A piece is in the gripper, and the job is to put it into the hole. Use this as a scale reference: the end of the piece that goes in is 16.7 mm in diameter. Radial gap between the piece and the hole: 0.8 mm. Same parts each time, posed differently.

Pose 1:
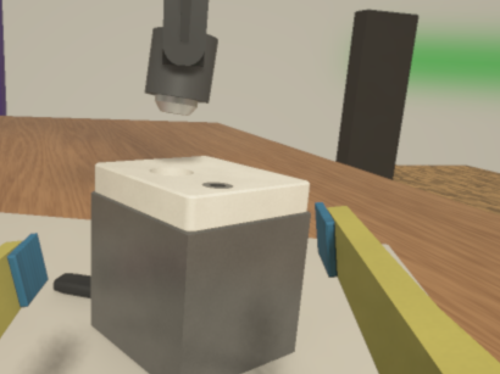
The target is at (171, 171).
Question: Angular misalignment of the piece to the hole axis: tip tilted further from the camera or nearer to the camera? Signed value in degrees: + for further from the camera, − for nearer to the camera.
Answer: -5.7
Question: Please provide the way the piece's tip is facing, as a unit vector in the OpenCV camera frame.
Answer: [-0.15, 0.97, 0.17]

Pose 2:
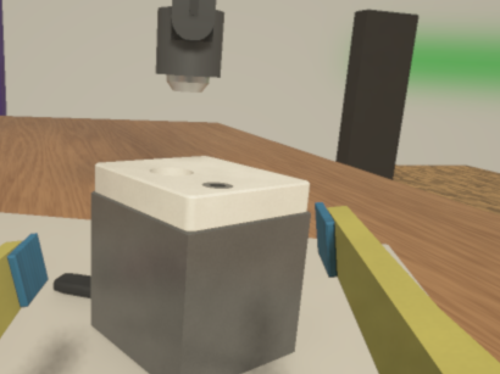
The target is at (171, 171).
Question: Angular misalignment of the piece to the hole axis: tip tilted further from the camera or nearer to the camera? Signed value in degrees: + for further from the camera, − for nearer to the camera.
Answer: 0.0
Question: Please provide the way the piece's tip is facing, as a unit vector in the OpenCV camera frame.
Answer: [-0.06, 0.96, 0.27]

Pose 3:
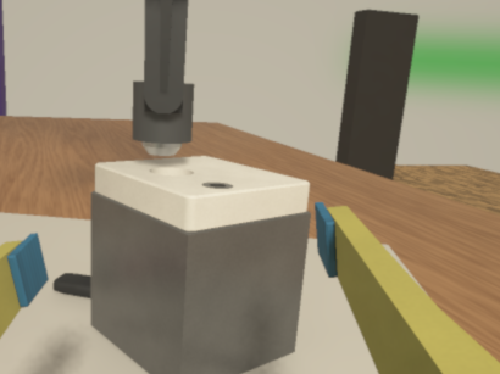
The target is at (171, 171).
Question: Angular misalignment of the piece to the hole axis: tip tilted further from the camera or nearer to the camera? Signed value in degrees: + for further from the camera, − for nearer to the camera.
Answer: -0.5
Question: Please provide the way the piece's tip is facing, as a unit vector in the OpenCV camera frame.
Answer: [-0.05, 0.96, 0.26]

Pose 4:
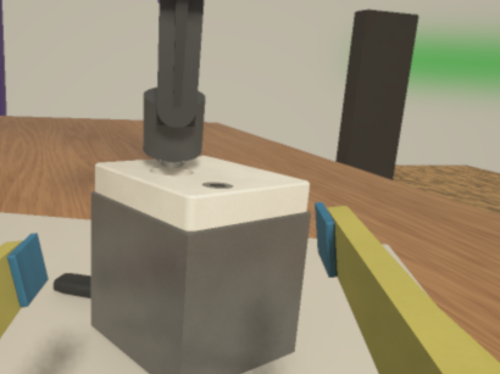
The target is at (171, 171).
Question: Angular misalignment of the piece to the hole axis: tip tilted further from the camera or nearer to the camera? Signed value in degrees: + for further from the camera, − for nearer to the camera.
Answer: 15.5
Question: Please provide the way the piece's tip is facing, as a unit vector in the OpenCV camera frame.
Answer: [-0.06, 0.85, 0.52]

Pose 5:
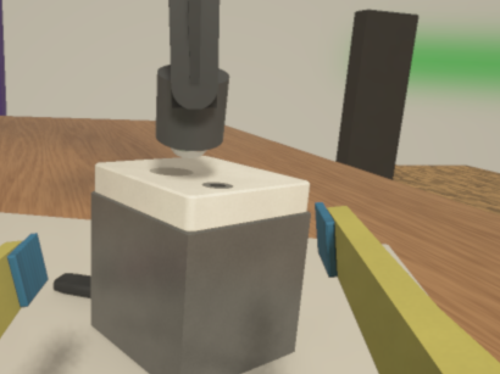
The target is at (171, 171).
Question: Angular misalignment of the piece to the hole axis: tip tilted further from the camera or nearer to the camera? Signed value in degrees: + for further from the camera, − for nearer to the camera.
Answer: 16.2
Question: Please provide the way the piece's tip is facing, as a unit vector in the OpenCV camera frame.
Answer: [-0.07, 0.85, 0.53]

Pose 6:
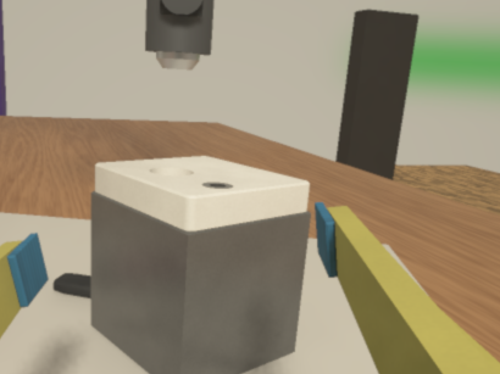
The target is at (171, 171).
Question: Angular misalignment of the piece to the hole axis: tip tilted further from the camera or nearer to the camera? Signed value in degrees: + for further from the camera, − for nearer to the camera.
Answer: 0.0
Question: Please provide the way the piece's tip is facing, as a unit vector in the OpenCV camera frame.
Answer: [-0.06, 0.96, 0.27]

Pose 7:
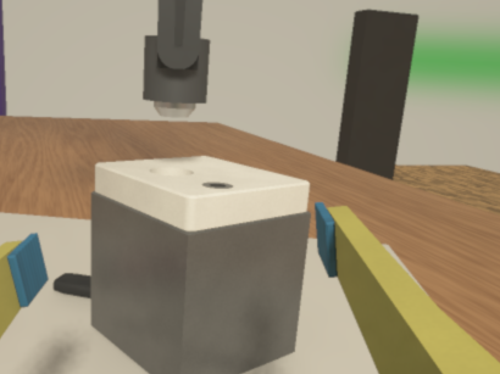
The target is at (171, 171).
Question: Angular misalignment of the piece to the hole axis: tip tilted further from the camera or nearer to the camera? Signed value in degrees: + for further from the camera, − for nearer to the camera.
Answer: 0.0
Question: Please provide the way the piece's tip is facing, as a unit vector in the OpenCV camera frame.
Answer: [-0.06, 0.96, 0.27]

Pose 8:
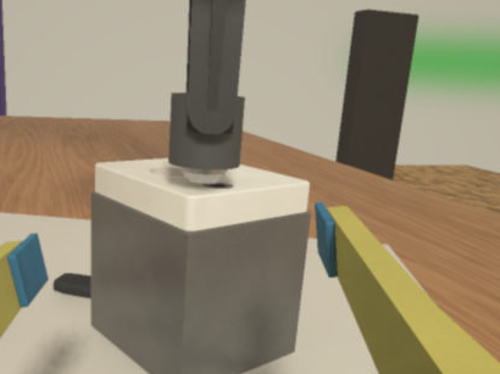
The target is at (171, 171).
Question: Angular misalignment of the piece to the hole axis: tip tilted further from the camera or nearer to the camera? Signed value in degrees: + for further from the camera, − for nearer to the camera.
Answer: -0.5
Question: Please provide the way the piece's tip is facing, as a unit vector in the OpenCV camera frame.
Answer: [-0.06, 0.96, 0.26]
